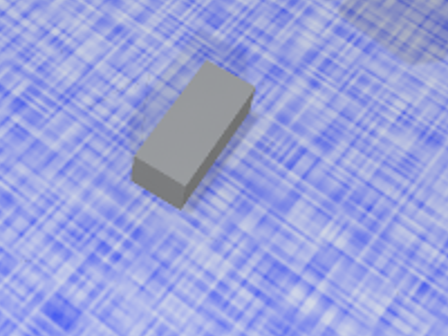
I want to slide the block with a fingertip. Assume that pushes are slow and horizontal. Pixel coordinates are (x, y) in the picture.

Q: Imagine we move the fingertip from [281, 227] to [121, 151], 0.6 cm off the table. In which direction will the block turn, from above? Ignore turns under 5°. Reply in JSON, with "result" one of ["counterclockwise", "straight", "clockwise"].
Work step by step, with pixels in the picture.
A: In the picture, it goes mostly left.
The center of mass is at [193, 133]. Projected to the push's height, it's at [192, 137].
The push's line passes below the center of mass.
Pushing left, below the center of mass, turns it clockwise.
Answer: {"result": "clockwise"}
